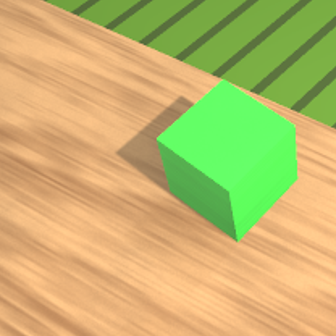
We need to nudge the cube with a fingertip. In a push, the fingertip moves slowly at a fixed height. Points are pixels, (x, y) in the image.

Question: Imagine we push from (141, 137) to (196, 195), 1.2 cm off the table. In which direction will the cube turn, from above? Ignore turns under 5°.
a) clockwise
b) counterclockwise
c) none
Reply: b
